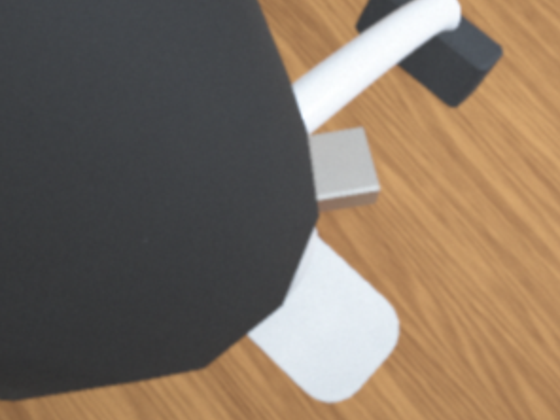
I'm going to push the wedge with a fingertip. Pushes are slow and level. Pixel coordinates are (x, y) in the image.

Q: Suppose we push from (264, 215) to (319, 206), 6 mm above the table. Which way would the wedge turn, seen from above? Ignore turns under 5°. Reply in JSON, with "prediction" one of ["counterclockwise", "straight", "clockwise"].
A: {"prediction": "counterclockwise"}
